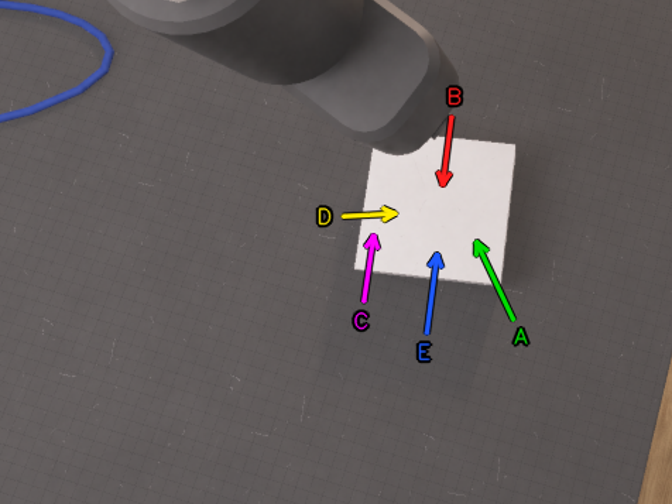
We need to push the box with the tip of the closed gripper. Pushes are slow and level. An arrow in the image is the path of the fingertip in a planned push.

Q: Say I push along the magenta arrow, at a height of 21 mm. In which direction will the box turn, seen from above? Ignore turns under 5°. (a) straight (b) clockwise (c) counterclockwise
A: b
